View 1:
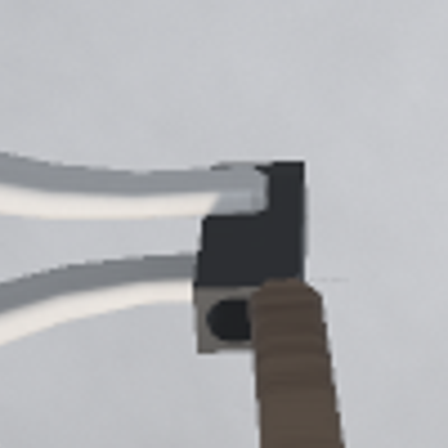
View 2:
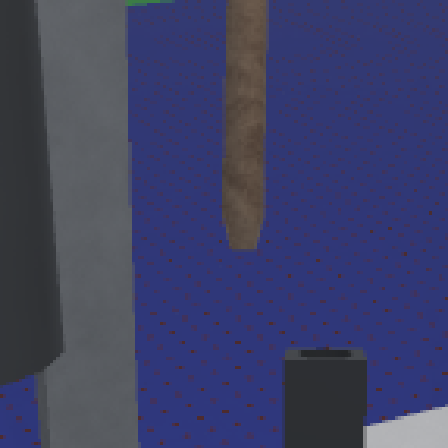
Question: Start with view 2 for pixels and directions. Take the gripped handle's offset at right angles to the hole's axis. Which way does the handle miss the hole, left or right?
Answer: left
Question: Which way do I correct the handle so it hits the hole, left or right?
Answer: right
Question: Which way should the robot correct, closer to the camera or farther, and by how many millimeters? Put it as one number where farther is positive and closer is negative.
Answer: -5.9 mm
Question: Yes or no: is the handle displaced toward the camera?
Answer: No
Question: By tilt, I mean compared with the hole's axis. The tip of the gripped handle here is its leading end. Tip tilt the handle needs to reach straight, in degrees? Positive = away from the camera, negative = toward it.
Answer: +4.4°
